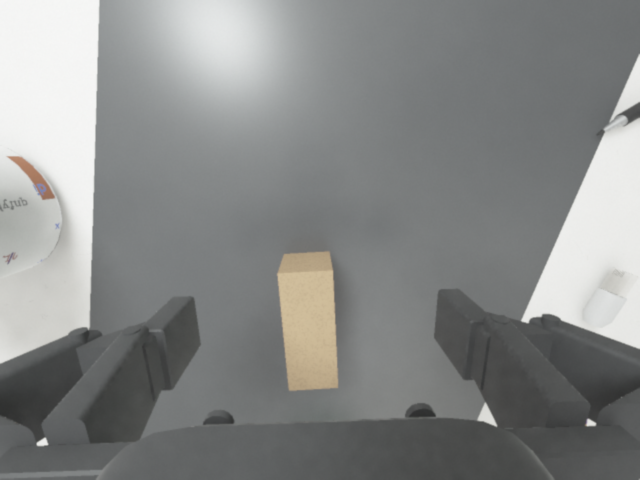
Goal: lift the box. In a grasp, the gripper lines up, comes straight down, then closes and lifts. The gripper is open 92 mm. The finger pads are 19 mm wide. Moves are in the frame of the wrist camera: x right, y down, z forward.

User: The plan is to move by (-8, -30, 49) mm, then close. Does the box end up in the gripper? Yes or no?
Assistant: No

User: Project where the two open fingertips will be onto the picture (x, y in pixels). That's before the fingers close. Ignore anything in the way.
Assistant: (220, 242) and (385, 237)

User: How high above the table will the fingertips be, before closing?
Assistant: 14 mm

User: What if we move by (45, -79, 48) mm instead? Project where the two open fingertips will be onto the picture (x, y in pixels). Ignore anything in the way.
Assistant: (316, 153) and (481, 149)

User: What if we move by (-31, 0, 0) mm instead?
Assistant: (118, 321) and (356, 314)

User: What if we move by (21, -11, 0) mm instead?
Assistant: (252, 292) and (489, 285)

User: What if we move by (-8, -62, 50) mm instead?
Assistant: (222, 185) and (385, 182)

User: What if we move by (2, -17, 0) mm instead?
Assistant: (204, 277) and (441, 270)

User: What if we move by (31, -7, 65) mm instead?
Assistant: (294, 279) and (442, 275)

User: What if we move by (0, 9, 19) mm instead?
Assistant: (216, 329) and (418, 323)

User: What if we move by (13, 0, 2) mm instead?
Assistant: (233, 319) and (465, 313)
